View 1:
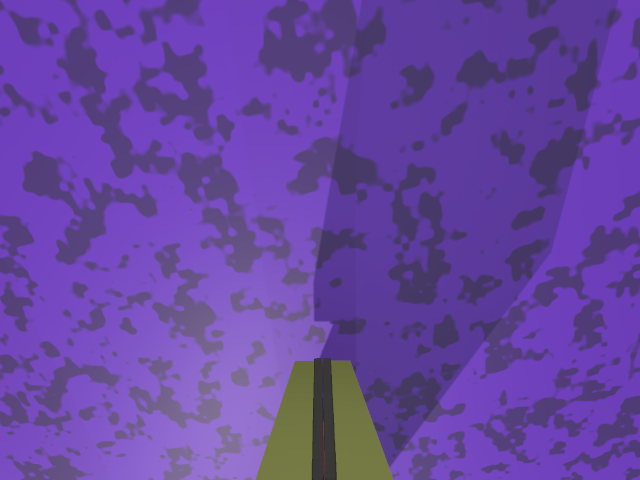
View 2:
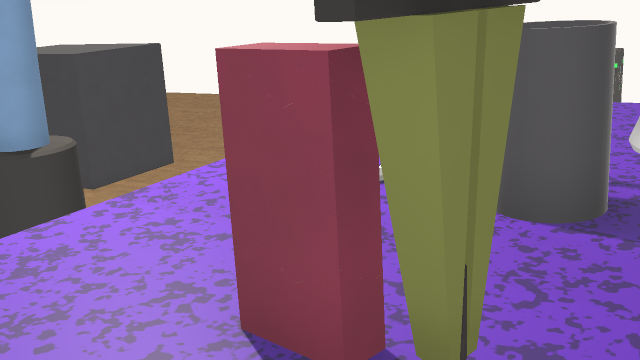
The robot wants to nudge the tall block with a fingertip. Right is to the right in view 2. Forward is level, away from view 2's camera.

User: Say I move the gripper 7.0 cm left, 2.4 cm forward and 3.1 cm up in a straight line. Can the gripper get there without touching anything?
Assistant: No
